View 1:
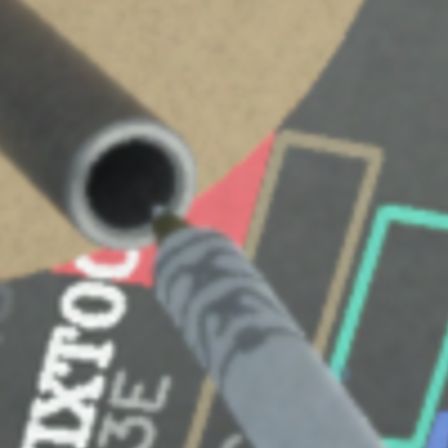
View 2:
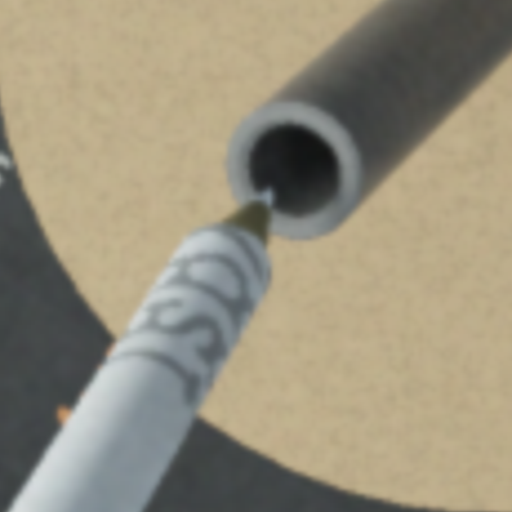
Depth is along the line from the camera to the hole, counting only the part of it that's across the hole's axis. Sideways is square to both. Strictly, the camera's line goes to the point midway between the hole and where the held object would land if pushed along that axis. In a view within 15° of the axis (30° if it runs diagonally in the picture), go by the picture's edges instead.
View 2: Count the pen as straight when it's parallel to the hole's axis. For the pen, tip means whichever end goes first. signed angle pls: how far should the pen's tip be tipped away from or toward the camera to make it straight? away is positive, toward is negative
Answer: -3°

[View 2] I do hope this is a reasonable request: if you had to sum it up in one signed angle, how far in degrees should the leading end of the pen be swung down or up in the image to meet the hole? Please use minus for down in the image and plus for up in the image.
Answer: -8°

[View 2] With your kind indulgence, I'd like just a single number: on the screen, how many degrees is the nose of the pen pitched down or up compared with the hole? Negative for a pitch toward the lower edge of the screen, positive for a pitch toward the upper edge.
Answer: +8°
